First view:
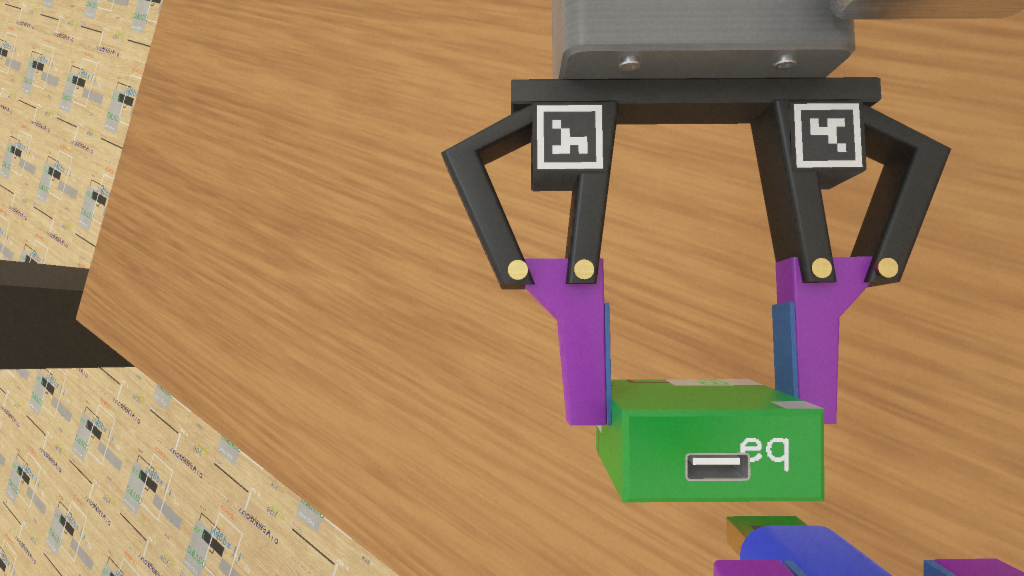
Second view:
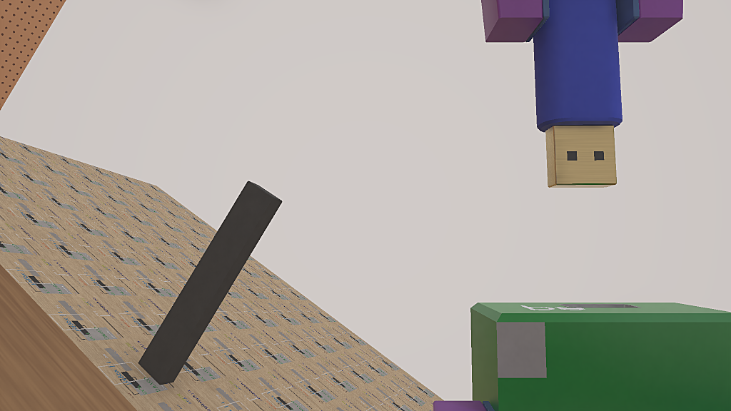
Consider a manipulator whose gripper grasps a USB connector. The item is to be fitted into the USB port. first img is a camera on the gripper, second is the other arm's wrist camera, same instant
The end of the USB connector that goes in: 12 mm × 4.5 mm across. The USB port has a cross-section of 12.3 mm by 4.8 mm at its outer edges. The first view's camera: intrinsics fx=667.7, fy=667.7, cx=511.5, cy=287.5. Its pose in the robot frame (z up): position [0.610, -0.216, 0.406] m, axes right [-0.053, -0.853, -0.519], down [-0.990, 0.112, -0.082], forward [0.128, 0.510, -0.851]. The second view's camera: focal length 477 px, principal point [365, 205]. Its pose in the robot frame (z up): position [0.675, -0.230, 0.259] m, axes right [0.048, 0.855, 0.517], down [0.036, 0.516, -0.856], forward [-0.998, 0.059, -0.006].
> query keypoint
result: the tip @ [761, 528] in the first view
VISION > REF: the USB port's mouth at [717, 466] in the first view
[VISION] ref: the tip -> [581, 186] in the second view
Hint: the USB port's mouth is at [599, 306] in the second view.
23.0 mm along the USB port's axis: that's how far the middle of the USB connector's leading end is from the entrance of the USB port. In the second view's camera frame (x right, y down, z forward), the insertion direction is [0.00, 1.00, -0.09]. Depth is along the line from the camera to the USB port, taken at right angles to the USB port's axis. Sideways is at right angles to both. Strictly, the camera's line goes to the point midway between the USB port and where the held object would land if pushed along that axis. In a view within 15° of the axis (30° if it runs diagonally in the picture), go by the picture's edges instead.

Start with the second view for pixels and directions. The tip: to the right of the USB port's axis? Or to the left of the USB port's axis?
left
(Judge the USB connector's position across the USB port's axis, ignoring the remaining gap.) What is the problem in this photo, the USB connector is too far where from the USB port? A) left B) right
A
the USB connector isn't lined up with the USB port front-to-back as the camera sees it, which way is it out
back, away from the camera
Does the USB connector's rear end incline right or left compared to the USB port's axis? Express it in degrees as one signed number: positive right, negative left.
0
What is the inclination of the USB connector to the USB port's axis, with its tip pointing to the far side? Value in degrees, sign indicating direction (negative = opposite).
0
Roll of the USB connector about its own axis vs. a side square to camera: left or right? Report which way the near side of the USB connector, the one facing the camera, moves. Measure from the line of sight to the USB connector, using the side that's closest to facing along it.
right
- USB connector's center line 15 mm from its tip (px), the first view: [799, 565]
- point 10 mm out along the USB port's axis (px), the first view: [733, 481]
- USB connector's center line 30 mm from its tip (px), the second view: [574, 41]
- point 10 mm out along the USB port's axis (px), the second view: [596, 252]
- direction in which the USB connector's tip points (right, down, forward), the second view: [0.01, 1.00, -0.09]
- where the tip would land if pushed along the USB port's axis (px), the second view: [586, 303]
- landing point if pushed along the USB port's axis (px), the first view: [719, 487]
